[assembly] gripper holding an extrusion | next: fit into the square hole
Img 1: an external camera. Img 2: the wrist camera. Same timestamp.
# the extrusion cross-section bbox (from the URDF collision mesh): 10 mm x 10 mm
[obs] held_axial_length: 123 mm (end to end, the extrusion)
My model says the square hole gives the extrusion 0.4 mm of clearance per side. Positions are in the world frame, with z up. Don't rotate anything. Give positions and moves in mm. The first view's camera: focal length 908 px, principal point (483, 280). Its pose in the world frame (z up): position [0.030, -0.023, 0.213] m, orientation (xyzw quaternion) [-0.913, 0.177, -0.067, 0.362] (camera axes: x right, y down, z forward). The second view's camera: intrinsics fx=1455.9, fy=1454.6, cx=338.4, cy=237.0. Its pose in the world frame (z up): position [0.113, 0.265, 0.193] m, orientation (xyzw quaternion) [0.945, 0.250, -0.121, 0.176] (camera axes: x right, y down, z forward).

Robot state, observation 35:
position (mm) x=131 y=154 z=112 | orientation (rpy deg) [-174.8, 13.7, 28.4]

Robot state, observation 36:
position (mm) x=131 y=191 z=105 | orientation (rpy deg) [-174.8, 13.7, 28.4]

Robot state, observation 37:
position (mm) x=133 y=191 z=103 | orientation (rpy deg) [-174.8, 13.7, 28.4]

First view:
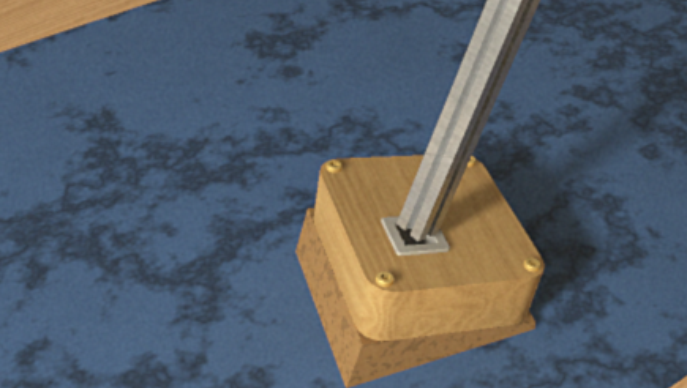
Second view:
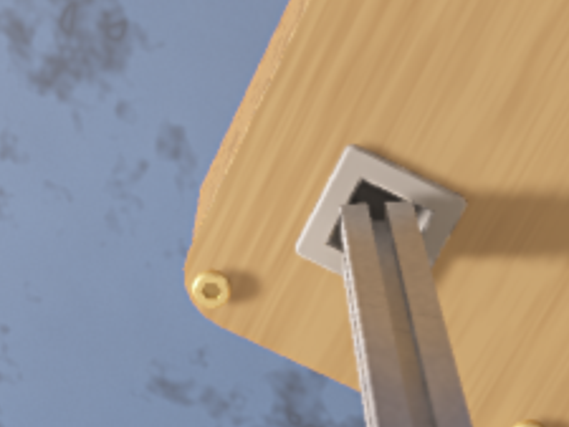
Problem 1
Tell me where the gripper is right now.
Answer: x=133 y=191 z=103
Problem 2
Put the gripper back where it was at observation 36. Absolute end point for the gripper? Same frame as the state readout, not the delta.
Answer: x=131 y=191 z=105
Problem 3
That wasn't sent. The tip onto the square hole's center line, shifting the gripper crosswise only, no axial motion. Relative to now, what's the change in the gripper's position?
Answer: x=0 y=0 z=0
